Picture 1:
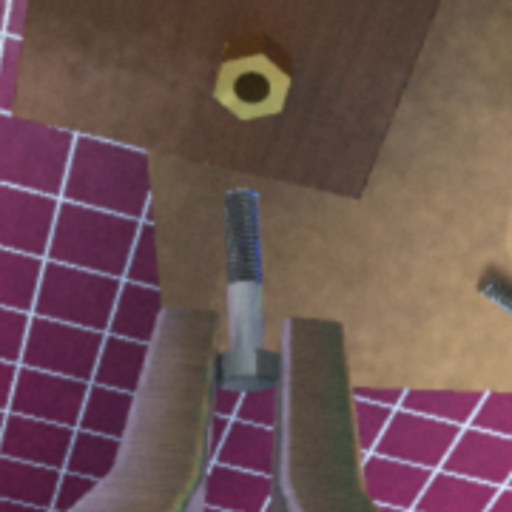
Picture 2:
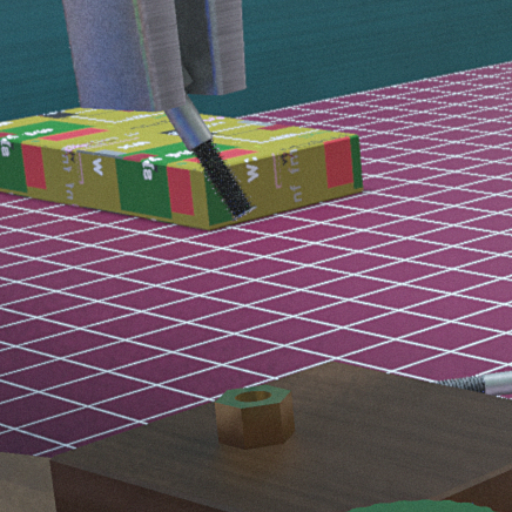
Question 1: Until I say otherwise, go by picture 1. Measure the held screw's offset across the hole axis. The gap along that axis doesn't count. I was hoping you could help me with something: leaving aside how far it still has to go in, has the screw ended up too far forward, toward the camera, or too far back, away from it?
forward
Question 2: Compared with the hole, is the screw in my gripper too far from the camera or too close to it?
It's too close to the camera.
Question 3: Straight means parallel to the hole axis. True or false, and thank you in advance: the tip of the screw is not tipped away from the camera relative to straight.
True
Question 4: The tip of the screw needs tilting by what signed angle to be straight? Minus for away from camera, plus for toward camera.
-28°
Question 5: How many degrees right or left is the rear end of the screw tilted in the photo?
7° right.
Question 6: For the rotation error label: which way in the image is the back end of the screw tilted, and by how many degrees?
Right, 7°
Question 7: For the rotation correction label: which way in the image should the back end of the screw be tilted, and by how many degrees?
Left, 7°
